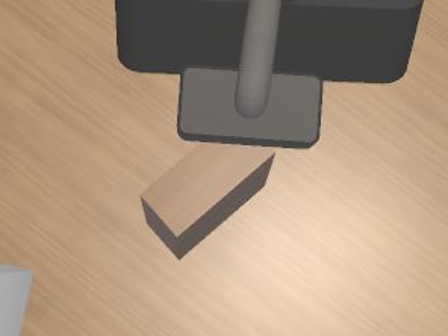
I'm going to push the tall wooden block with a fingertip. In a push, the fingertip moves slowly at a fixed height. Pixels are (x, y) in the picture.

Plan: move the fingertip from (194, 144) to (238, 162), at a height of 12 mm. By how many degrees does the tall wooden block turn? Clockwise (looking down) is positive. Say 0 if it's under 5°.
24
